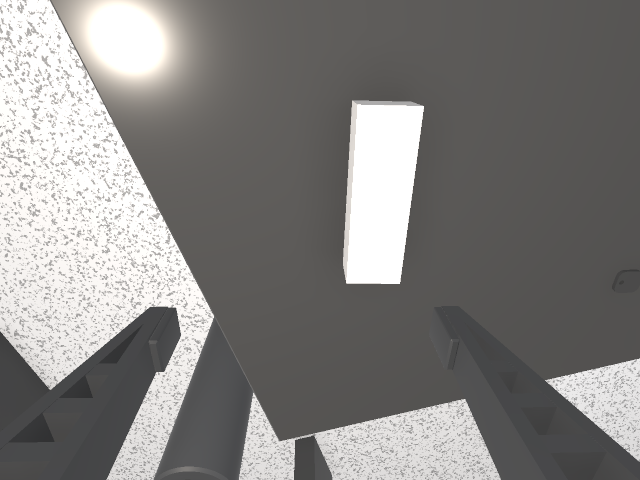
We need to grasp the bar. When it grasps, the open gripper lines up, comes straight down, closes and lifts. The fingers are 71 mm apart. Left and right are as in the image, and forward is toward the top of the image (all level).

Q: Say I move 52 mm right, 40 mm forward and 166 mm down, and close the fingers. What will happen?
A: It's held firmly, and lifts cleanly.

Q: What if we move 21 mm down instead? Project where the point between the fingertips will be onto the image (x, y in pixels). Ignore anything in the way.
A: (306, 282)

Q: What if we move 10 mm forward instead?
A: (306, 291)
